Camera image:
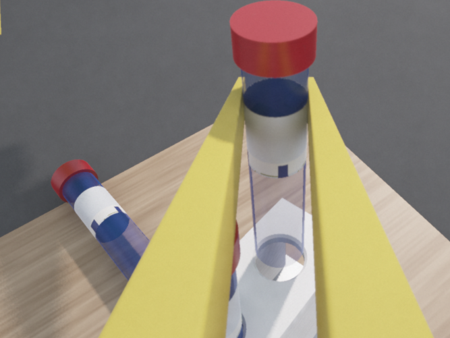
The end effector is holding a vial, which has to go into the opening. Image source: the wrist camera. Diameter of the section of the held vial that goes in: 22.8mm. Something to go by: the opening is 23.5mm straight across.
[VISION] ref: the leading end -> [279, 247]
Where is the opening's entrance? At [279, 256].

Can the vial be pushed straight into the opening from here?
Yes. It's lined up and straight, so push it straight in.
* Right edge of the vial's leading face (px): [301, 246]
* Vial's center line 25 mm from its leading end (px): [278, 212]
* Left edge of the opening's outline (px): [255, 257]
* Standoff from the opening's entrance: 0.8 cm
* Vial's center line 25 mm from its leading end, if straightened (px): [279, 212]
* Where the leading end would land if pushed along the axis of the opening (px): [279, 256]
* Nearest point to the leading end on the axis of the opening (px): [279, 247]
